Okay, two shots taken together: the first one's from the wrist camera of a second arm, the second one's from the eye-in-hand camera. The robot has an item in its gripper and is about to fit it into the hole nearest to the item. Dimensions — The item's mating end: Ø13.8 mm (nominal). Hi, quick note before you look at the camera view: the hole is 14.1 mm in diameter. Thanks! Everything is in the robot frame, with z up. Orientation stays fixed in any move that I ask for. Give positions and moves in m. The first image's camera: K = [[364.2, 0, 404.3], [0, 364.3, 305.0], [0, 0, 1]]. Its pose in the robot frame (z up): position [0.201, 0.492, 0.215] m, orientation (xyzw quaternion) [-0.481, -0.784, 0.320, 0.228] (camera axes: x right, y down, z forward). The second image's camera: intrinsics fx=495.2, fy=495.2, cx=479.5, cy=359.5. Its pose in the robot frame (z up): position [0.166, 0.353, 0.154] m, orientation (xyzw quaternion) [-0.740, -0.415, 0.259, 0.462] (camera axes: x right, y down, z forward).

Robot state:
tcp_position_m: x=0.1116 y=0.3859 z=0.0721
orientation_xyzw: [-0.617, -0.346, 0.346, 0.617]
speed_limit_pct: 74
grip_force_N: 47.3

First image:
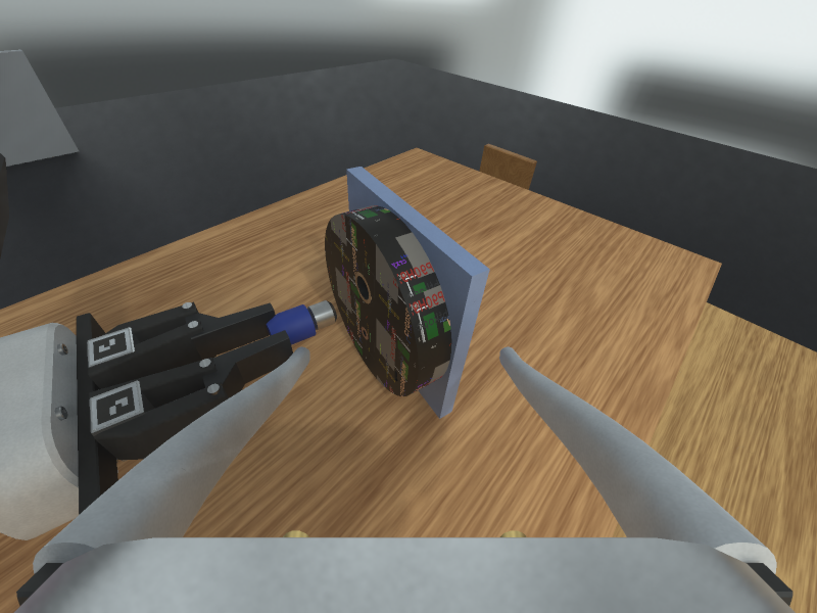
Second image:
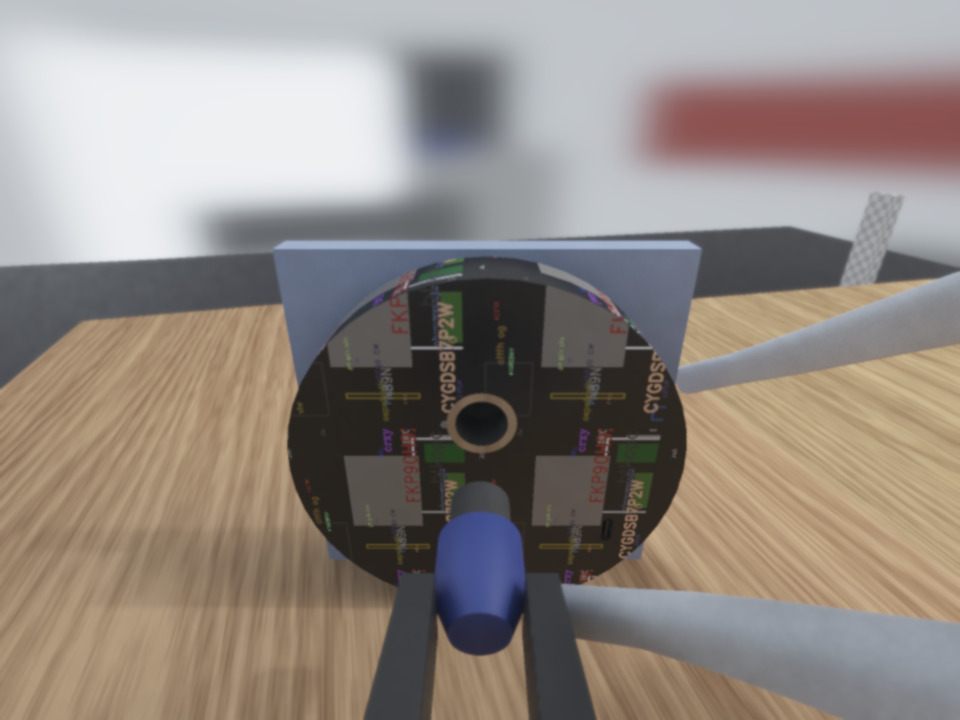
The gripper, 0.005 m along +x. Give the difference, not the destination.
x=0.0050 y=0.0000 z=0.0000

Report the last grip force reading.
47.3 N
